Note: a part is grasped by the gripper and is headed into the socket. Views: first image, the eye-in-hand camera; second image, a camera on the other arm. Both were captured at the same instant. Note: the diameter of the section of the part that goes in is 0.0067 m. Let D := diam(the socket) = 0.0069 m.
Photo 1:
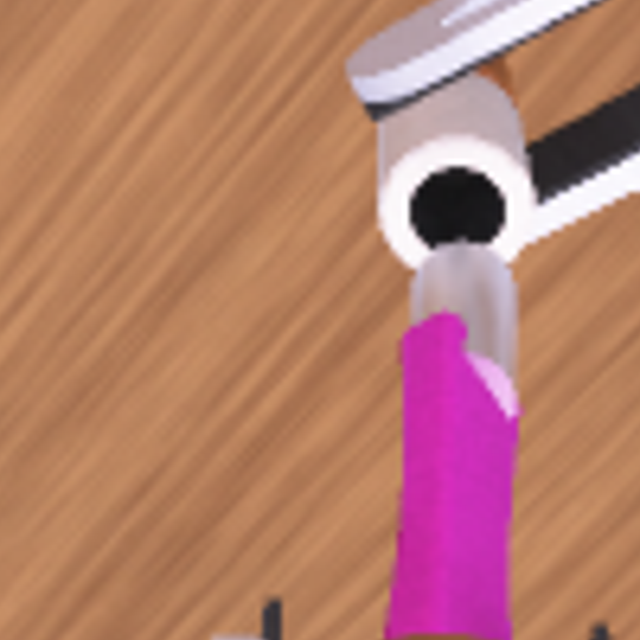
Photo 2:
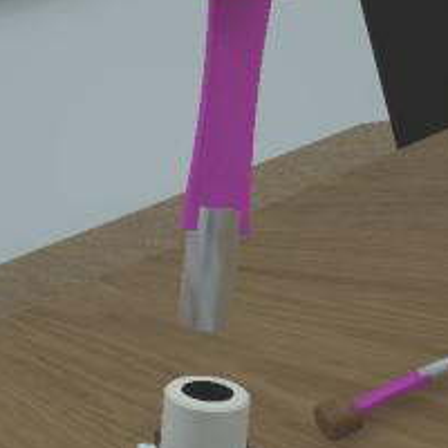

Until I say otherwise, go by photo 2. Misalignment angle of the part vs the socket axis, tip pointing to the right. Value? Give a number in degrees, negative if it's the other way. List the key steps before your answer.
Tip at (203, 324)
30 mm back along its center line: (229, 91)
If it were straight, that would be at (223, 90)
The difference has a component of 6.6 px to the right
At about 7.99 px/mm, that's 6.6 / 7.99 = 0.8 mm
Its rear end leans asin(0.8 / 30) = 2° that way, so its tip points to the left
Answer: -2

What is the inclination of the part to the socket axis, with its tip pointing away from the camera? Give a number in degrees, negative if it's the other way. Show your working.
If it were straight, the part would be seen about 73° from end-on
It's seen about 76° from end-on
Its rear end leans 76 - 73 = 3° further from the camera, so its tip points nearer to the camera
Answer: -3

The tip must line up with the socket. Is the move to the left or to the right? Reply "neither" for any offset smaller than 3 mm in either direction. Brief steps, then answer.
Tip at (203, 324), socket at (207, 391)
Gap along the axis ≈ 8.5 mm
Pushed straight in, it lands at (198, 388)
Its miss has a component of 9.5 px to the left
Scale that way ≈ 7.78 px/mm
Offset = 9.5 / 7.78 = 1.2 mm
Answer: neither

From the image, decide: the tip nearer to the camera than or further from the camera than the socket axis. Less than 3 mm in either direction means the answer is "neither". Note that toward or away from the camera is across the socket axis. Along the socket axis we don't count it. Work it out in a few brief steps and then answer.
Photo 2: tip at (203, 324), socket at (207, 391)
Photo 1: tip at (464, 284), socket at (457, 211)
Let g be the gap along the axis, d the offset away from photo 2's camera, and s the offset to the right in photo 2
s ≈ -1.2 mm
In photo 2 it looks 8.0 mm out along the axis: 0.93 g + 0.37 d = 8.0
In photo 1 it looks -0.1 mm across the axis (right is positive): -0.97 d - 0.22 s = -0.1
Solving: g = 8.5 mm, d = 0.4 mm
Answer: neither
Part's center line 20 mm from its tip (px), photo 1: (458, 444)
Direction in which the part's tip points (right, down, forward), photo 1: [0.08, -0.26, 0.96]
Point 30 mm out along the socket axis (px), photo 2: (227, 159)
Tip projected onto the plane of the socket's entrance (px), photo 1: (458, 228)

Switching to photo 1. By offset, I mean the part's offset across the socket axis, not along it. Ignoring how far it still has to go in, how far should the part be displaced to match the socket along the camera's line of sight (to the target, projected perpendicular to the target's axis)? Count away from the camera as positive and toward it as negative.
-1.3 mm

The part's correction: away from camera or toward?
Toward the camera.
